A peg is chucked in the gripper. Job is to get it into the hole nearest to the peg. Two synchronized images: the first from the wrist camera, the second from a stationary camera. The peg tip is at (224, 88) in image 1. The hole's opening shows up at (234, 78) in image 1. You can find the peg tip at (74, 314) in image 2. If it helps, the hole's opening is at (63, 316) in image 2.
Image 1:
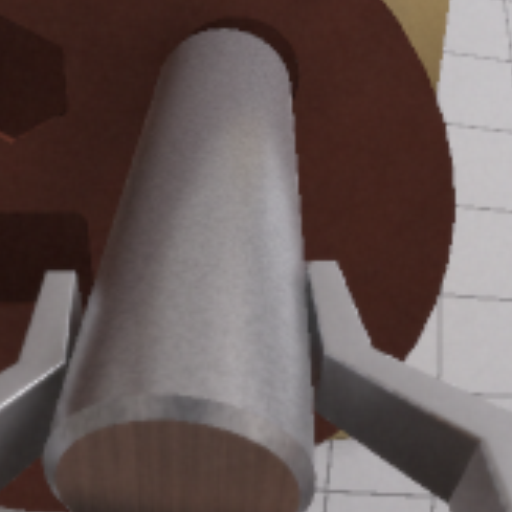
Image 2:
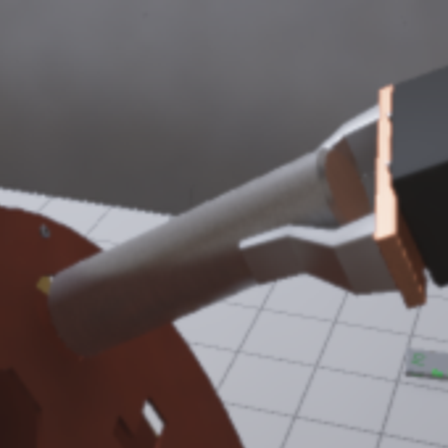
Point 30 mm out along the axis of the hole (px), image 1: (246, 140)
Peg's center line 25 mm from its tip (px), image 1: (218, 139)
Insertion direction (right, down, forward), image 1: [-0.05, -0.43, 0.90]
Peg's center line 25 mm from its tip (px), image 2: (132, 288)
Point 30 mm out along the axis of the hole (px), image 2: (136, 281)
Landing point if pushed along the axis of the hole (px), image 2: (61, 321)
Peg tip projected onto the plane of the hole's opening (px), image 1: (223, 78)

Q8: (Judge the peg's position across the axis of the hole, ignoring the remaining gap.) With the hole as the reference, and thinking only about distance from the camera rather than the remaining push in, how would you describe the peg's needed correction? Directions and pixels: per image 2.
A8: Further from the camera

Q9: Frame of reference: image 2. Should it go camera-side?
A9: No.

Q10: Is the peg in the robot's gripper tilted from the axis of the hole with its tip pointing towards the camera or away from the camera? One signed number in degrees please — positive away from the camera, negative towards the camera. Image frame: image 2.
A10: 7

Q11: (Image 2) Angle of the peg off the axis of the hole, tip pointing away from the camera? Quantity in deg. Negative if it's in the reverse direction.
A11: 7
